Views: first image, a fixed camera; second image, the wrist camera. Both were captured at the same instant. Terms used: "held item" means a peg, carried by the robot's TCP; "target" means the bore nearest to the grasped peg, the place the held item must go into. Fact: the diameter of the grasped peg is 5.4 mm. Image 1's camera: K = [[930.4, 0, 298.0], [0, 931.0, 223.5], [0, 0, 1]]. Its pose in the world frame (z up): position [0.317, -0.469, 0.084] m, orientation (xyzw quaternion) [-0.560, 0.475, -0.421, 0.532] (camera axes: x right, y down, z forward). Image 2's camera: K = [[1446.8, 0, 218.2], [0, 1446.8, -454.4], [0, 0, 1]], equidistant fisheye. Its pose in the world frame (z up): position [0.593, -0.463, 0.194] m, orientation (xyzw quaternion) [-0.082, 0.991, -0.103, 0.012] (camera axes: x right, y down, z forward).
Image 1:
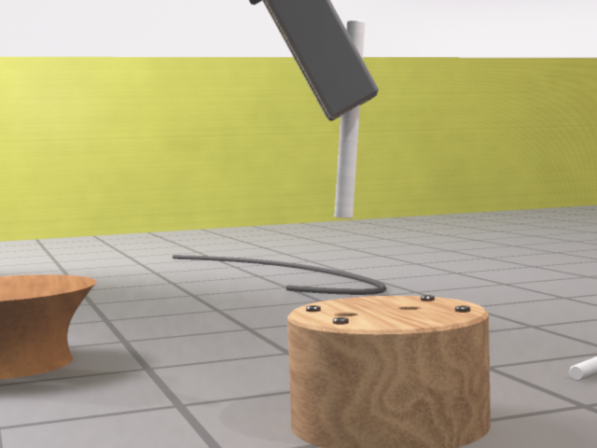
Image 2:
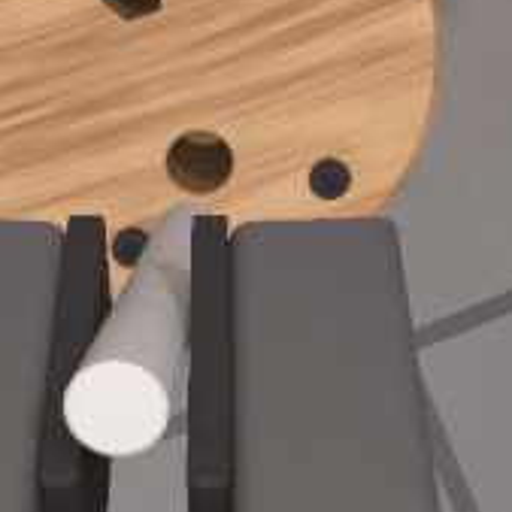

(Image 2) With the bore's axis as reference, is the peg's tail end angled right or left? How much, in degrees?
left, 2 deg
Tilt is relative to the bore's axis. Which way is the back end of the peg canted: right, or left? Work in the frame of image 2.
It's canted left.
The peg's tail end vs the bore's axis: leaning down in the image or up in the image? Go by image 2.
up
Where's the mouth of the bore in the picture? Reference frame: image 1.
(346, 314)
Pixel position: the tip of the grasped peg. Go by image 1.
(343, 217)
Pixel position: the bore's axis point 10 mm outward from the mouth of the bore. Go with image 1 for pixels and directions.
(345, 281)
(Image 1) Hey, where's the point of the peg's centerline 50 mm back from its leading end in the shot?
(354, 49)
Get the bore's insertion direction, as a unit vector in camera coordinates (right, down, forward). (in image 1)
[0.03, 1.00, 0.08]
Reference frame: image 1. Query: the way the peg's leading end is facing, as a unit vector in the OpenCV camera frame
[-0.06, 1.00, 0.04]
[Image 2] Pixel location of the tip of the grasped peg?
(188, 229)
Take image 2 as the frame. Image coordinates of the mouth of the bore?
(199, 162)
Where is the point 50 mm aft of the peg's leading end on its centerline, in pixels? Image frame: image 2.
(131, 370)
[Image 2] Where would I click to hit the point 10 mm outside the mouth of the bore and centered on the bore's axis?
(197, 182)
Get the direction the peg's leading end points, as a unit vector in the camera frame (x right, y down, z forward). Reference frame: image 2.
[0.04, 0.30, 0.95]
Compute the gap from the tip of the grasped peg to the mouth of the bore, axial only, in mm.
29.0 mm
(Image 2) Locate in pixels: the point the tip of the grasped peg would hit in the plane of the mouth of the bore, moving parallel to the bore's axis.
(195, 162)
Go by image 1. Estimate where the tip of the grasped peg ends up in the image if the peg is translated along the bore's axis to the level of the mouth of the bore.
(346, 313)
